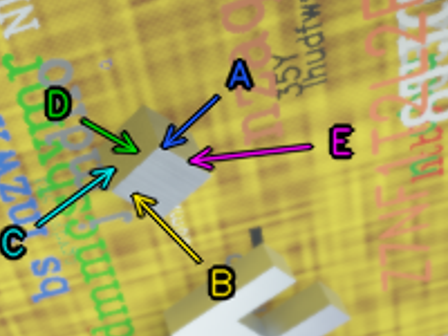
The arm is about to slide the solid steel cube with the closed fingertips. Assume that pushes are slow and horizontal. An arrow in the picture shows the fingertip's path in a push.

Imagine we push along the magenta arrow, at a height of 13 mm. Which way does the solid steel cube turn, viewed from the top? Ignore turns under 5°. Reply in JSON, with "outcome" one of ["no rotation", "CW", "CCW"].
{"outcome": "no rotation"}
